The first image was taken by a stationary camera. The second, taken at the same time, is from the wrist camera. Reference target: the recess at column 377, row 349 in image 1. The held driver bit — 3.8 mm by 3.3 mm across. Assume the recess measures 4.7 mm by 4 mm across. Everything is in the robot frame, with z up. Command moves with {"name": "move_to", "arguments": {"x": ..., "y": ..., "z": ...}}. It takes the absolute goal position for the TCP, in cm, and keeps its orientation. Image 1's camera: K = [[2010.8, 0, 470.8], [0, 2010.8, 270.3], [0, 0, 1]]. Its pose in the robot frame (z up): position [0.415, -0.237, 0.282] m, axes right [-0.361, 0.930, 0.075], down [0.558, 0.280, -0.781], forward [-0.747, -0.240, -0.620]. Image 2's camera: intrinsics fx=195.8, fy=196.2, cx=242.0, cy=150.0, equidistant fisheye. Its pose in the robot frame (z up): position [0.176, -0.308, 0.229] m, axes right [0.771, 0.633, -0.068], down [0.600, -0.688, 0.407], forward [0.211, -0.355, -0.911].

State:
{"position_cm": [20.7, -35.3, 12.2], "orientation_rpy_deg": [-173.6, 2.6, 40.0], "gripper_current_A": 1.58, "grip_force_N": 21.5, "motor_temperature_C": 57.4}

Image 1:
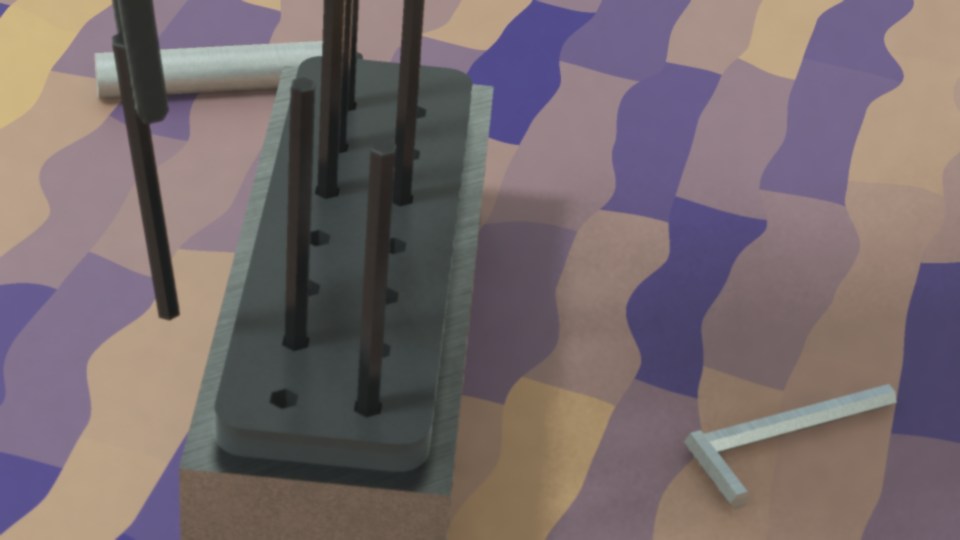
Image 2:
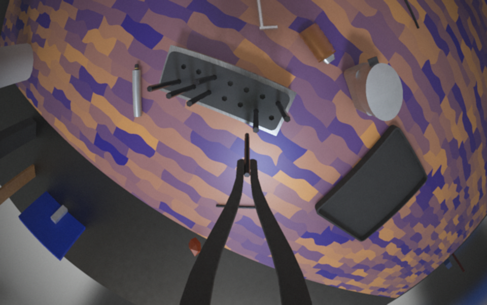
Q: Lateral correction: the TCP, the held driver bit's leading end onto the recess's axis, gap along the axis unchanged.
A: {"name": "move_to", "arguments": {"x": 19.7, "y": -32.2, "z": 12.2}}

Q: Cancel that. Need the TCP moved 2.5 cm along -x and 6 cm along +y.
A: {"name": "move_to", "arguments": {"x": 18.2, "y": -29.3, "z": 12.2}}
